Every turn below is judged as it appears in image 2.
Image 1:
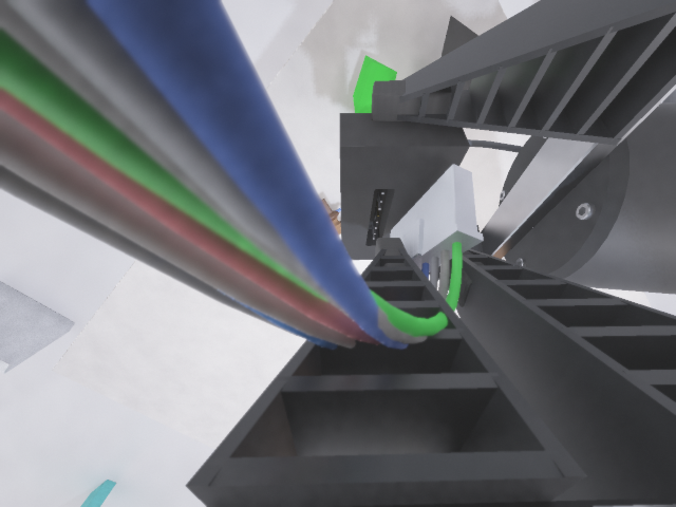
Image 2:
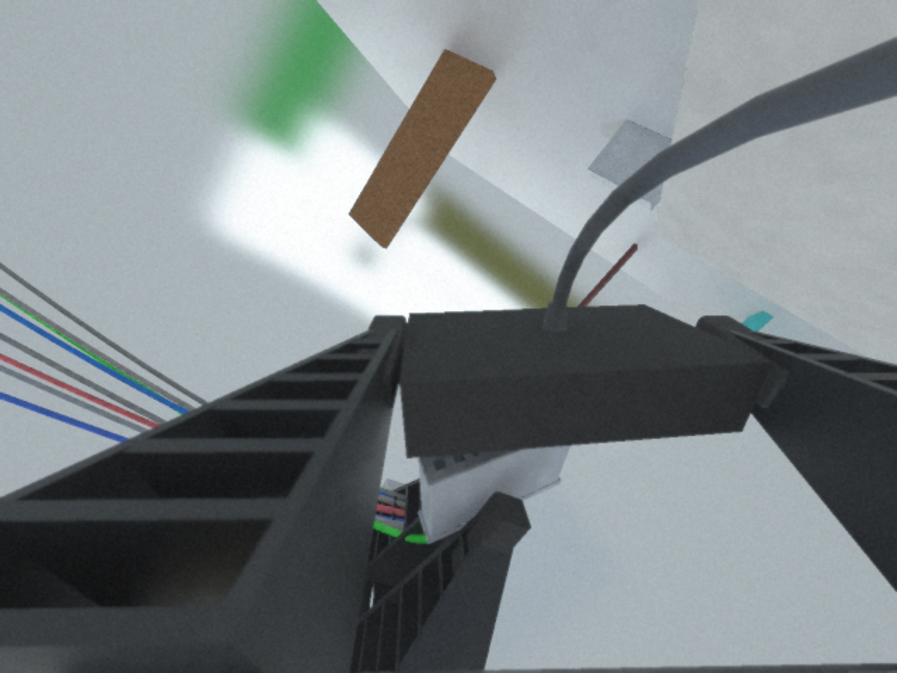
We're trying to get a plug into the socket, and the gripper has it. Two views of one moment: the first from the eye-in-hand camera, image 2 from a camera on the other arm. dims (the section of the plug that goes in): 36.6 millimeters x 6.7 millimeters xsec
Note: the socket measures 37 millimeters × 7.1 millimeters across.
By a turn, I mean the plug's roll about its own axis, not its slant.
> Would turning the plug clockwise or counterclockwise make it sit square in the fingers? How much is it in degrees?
clockwise, 18°
